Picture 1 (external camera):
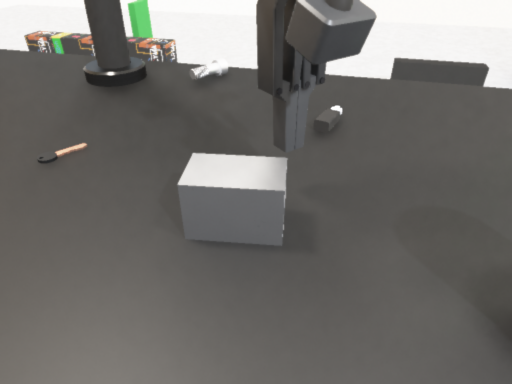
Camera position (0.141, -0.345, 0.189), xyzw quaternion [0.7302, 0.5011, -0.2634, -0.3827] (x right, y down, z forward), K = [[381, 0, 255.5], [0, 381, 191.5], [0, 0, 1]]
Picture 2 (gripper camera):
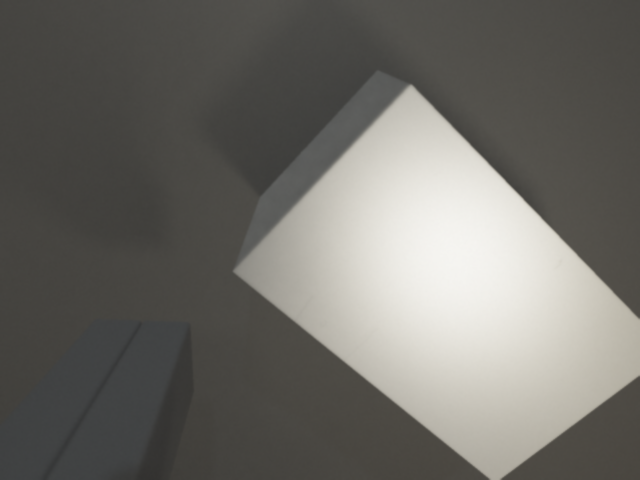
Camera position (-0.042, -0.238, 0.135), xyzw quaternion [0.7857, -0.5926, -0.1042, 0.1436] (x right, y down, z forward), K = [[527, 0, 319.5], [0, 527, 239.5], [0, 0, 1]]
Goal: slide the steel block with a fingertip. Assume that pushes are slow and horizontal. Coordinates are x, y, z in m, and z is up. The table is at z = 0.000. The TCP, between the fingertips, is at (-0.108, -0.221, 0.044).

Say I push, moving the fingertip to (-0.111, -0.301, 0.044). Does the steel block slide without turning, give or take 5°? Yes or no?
No

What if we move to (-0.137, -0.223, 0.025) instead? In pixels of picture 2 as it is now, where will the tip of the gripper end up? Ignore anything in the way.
(159, 411)

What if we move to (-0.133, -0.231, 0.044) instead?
(174, 460)
